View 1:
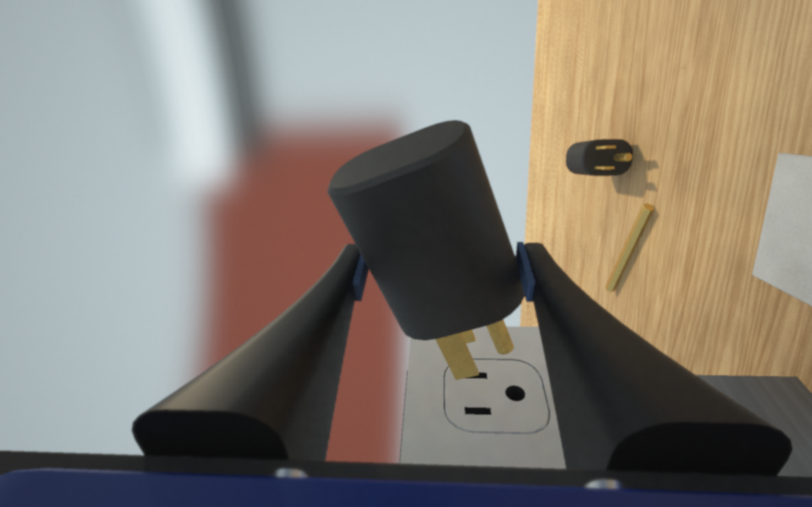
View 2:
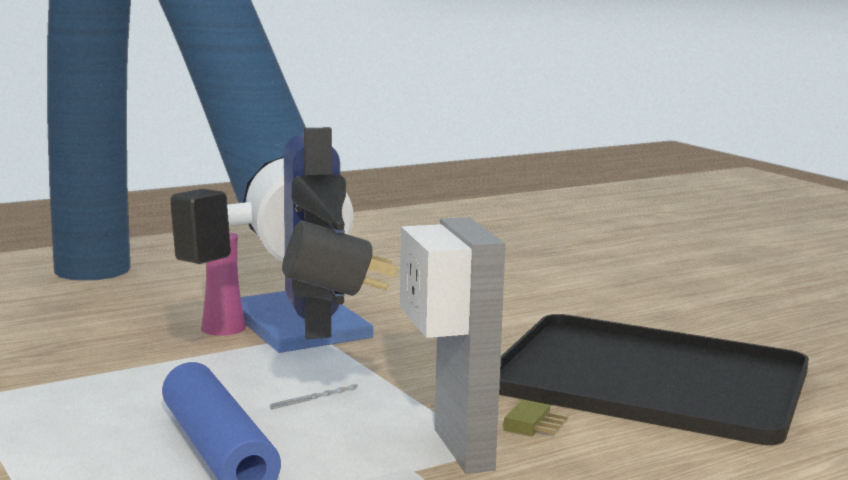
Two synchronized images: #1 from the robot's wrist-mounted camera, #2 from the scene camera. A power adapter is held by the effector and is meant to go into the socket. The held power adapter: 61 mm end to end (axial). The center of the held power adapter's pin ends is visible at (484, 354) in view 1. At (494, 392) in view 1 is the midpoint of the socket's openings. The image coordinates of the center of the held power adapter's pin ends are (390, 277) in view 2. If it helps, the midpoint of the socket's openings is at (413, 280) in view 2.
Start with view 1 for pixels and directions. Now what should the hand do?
Tilt the power adapter's back end 20° right, pivoting on its leading end. Move the power adapter 3.5 mm right and 0.5 mm toward the camera. Then guide it straight in.
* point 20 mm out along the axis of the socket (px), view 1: (498, 341)
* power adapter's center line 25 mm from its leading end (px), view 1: (453, 283)
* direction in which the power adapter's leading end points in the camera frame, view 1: [0.39, 0.80, 0.45]
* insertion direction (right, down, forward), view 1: [0.05, 0.84, 0.54]
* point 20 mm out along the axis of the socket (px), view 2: (380, 282)
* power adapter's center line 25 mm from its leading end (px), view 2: (350, 265)
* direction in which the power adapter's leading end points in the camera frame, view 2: [0.88, 0.28, 0.38]
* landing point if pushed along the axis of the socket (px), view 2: (414, 275)
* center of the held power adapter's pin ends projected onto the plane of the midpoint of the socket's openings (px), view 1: (482, 389)
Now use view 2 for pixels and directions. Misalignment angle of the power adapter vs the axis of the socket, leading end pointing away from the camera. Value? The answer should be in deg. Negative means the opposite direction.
8
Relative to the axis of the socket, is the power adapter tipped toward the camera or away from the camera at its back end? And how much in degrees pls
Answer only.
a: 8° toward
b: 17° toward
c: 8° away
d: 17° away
a
